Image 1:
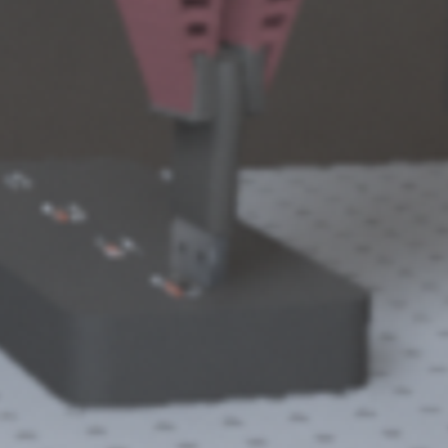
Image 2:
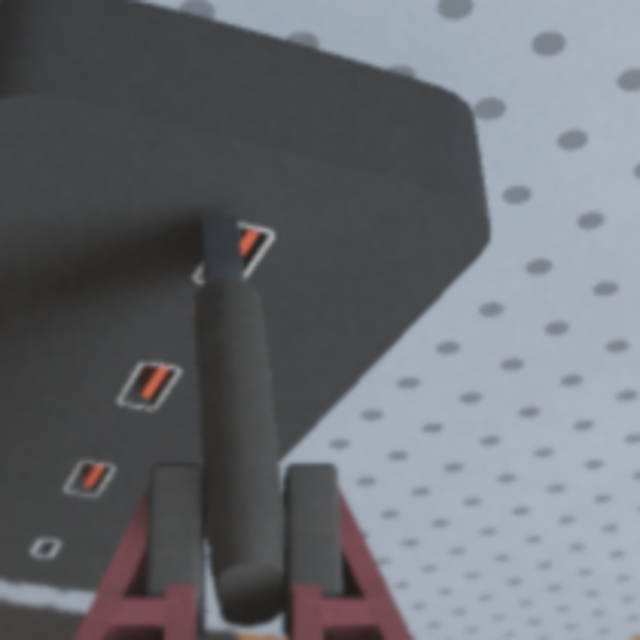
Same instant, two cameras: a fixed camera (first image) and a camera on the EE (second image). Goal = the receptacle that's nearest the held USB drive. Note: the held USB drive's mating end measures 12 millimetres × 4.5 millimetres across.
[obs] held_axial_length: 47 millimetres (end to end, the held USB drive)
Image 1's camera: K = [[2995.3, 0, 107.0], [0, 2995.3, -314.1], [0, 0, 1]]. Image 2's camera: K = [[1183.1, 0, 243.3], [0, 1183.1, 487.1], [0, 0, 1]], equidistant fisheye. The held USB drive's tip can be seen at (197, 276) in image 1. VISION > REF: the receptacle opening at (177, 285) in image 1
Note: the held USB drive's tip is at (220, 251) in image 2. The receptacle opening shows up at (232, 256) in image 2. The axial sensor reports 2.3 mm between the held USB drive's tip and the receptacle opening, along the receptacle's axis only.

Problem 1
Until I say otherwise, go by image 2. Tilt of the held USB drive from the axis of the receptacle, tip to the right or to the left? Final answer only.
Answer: left

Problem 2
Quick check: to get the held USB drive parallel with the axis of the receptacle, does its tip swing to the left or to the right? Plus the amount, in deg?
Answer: 4.1 degrees right

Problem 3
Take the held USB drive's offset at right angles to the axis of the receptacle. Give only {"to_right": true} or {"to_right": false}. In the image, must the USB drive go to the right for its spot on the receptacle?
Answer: {"to_right": true}

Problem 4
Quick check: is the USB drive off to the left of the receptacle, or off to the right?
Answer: It's off to the left.

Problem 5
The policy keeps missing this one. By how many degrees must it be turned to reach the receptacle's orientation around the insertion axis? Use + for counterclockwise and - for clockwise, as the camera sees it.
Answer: -21.2°

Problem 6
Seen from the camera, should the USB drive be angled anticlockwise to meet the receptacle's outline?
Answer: No

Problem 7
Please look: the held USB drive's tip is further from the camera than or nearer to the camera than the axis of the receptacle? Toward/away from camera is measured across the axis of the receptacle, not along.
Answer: nearer

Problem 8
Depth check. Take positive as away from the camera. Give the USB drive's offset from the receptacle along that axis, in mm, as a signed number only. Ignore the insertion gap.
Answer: -4.4

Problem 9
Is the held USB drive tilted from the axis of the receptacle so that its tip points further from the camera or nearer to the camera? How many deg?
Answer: 9.3 degrees further

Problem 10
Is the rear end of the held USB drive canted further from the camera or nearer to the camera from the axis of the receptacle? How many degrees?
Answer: 9.3 degrees nearer

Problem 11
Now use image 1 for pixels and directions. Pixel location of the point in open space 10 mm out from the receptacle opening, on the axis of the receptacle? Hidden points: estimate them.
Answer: (178, 236)

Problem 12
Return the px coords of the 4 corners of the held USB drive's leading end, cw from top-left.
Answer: (169, 268), (185, 264), (225, 284), (208, 289)

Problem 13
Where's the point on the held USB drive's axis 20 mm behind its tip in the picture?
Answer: (204, 183)

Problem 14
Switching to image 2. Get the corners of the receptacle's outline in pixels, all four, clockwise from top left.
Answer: (231, 223), (271, 233), (234, 287), (196, 279)

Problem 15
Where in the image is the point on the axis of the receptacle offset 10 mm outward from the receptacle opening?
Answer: (232, 323)

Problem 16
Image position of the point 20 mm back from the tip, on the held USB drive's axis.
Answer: (231, 378)

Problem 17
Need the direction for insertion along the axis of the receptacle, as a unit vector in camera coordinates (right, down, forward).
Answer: [0.00, -0.91, 0.41]

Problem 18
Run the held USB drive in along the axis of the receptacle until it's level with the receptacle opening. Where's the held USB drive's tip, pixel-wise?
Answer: (220, 236)

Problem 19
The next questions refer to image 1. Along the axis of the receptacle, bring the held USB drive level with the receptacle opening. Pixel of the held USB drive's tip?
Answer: (197, 288)

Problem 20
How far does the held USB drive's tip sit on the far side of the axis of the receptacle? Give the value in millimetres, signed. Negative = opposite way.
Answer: -2.3

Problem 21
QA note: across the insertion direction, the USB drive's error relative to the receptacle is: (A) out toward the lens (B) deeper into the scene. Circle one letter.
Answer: A

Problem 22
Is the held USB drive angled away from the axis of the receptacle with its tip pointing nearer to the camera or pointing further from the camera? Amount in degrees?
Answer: 9.7 degrees further

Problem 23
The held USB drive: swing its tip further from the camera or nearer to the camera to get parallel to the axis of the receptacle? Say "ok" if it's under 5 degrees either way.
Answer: nearer
